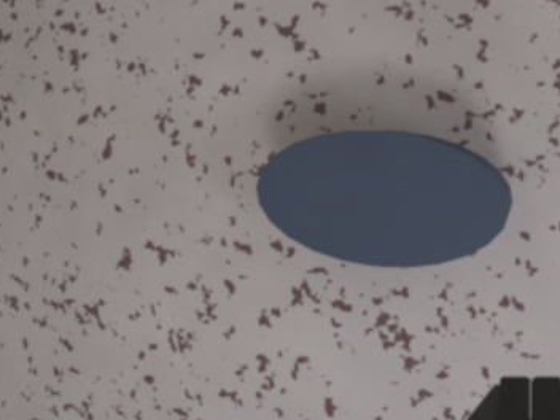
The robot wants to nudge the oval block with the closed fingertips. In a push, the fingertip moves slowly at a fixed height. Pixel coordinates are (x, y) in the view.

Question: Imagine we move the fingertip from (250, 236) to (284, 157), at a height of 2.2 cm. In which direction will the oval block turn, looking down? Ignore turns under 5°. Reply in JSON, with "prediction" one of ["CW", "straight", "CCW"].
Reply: {"prediction": "CW"}

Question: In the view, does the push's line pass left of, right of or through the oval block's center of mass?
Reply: Left of it

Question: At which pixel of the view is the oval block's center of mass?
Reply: (388, 195)
